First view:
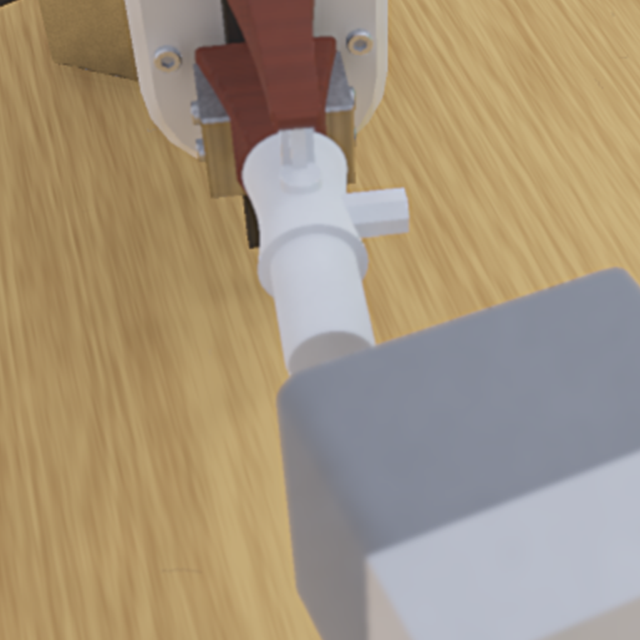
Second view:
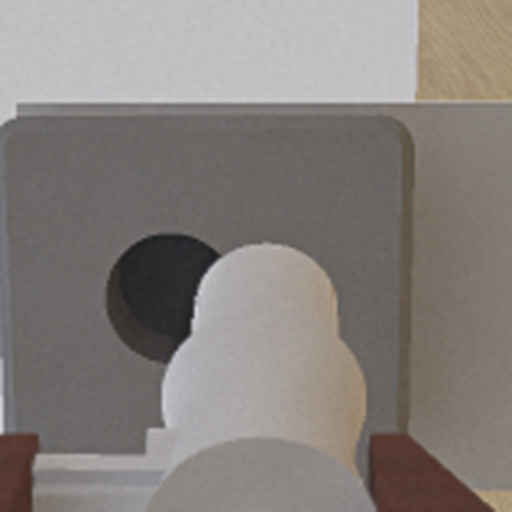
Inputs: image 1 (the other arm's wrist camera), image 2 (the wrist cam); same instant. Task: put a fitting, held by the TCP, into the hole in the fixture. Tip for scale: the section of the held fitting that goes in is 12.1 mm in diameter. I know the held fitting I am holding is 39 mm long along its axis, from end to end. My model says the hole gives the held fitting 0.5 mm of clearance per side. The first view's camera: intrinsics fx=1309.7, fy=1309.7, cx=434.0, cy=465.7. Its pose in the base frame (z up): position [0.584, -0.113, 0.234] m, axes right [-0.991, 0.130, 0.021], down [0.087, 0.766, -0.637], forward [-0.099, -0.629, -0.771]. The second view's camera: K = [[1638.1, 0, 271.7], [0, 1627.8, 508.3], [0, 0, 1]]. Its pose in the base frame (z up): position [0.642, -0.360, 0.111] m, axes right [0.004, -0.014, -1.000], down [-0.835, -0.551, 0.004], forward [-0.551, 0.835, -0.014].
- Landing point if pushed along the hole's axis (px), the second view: x=263, y=278
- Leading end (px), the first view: x=331, y=361
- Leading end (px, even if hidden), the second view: x=266, y=307
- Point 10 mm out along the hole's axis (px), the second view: x=166, y=312
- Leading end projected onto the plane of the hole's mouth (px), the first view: x=405, y=481
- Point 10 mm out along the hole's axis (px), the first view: x=385, y=371
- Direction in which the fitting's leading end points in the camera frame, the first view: [0.19, 0.77, -0.61]
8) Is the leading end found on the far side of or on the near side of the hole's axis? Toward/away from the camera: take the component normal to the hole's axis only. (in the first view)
Far side
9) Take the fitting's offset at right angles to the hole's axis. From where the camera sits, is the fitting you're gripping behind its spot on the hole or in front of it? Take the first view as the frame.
Behind
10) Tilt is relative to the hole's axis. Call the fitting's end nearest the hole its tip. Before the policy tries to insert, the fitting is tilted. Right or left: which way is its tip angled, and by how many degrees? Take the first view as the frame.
Left, 14.9 degrees
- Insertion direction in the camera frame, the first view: [0.44, 0.70, -0.56]
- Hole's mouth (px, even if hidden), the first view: x=421, y=426
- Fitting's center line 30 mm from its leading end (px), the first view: x=302, y=212
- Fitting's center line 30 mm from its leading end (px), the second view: x=262, y=476
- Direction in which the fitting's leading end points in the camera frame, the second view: [0.01, -0.50, 0.87]
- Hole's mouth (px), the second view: x=171, y=299
